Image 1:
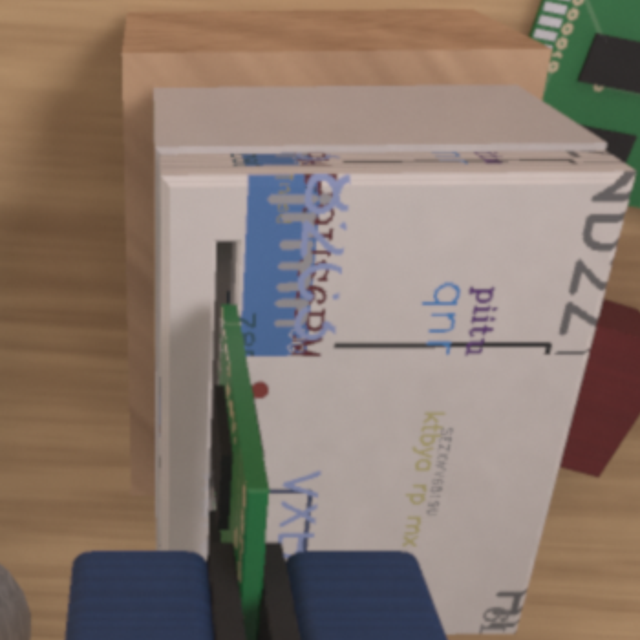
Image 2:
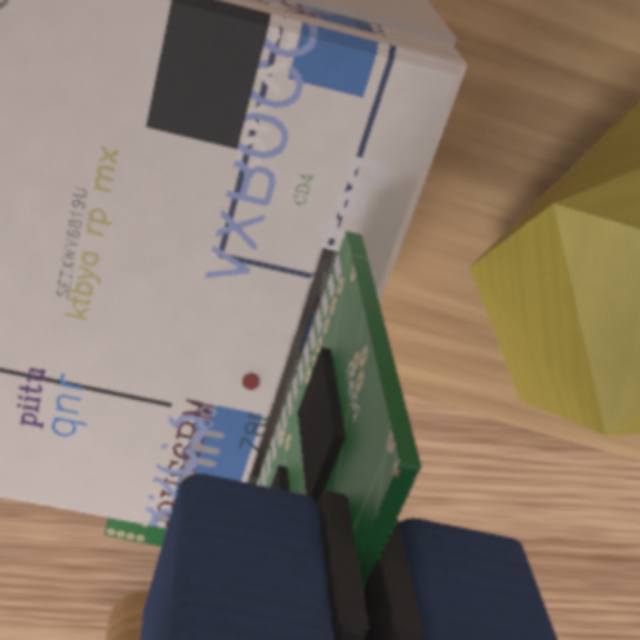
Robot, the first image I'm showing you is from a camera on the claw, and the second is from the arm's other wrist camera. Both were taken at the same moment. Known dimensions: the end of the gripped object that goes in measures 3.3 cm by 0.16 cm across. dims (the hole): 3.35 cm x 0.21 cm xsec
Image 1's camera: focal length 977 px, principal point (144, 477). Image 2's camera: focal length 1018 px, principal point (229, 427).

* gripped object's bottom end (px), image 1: (222, 447)
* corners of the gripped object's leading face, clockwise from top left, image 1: (221, 304), (237, 304), (223, 569), (209, 569)
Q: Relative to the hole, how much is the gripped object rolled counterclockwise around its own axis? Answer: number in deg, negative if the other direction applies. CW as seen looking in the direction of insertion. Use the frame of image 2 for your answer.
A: -0.5
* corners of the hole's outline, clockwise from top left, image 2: (323, 248), (343, 253), (258, 506), (241, 503)
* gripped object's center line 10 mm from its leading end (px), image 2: (309, 430)
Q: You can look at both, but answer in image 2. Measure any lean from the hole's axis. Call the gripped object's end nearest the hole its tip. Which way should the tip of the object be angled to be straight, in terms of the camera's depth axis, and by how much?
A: Away from the camera, 2.2°
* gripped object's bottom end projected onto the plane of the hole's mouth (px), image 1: (219, 426)
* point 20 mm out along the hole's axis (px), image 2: (298, 500)
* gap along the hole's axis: 0.005 m
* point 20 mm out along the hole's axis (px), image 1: (234, 489)
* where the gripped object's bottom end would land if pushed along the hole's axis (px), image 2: (300, 352)
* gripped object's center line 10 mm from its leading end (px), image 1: (227, 495)
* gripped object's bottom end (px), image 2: (303, 373)
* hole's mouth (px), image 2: (288, 388)
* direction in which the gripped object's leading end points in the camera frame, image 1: [0.02, -0.51, 0.86]
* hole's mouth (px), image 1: (221, 389)
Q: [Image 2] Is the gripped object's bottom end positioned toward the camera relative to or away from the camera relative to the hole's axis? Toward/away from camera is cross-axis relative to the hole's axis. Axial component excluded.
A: toward
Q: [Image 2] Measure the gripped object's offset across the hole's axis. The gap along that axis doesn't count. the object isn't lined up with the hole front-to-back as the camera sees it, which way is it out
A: forward, toward the camera
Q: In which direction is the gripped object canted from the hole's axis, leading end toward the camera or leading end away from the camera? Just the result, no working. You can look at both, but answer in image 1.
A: away
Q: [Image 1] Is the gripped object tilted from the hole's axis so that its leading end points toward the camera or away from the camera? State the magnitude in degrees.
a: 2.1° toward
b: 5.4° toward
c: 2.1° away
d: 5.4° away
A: c
